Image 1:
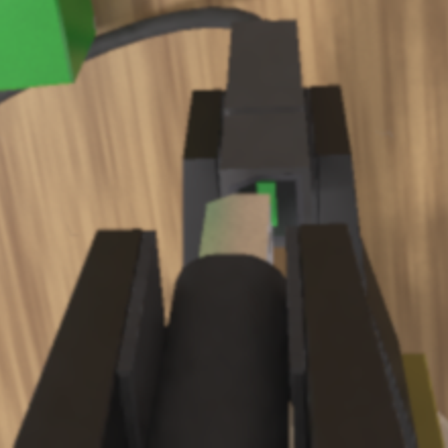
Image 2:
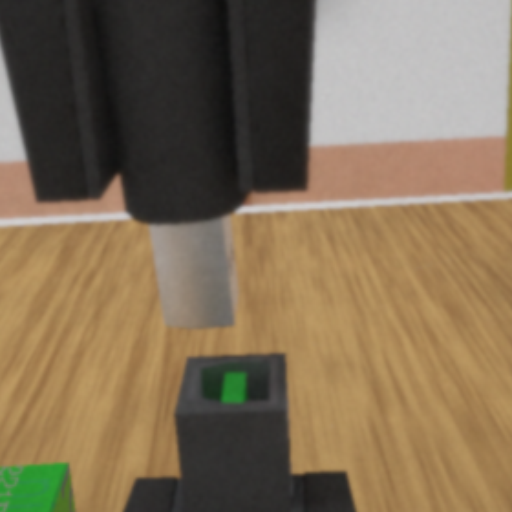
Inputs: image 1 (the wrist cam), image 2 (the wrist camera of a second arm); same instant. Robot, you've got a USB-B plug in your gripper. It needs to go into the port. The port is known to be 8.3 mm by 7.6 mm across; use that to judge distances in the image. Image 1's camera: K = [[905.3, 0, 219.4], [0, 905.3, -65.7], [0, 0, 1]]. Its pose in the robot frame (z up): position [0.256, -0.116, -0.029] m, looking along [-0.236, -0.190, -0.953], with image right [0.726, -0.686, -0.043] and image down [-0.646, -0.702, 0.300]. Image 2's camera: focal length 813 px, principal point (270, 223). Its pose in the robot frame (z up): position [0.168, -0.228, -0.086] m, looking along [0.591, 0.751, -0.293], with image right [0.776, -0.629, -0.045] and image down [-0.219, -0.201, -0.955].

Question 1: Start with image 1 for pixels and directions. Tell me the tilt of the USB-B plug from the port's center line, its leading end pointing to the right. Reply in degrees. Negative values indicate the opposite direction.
2
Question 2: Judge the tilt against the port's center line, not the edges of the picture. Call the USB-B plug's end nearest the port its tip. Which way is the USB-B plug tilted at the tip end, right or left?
Right
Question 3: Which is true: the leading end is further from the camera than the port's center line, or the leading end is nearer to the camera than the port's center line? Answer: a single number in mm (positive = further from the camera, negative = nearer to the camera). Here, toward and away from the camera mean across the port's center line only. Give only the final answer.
-2.9
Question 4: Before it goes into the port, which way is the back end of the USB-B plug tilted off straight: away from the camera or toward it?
The back end is tilted 2° away from the camera.
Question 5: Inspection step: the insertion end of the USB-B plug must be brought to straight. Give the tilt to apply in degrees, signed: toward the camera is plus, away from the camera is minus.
-2°
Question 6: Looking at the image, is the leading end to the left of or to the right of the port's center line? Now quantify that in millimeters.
left, 3.2 mm
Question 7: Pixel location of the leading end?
(240, 222)
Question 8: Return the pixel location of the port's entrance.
(267, 208)
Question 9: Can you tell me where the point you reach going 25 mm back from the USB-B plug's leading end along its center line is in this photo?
(223, 400)
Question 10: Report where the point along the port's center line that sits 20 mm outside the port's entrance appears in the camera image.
(267, 327)
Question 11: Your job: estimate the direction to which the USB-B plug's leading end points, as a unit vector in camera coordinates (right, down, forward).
[0.08, -0.36, 0.93]
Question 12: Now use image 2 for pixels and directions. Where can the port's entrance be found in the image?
(233, 381)
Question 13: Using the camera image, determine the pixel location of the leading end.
(202, 312)
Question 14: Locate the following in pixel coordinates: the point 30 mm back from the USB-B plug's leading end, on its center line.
(164, 20)
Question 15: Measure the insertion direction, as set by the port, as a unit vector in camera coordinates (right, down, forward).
[0.05, 0.95, 0.32]
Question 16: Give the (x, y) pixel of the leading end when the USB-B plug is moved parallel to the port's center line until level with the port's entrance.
(207, 368)
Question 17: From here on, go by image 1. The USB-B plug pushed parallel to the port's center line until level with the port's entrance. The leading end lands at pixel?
(241, 188)
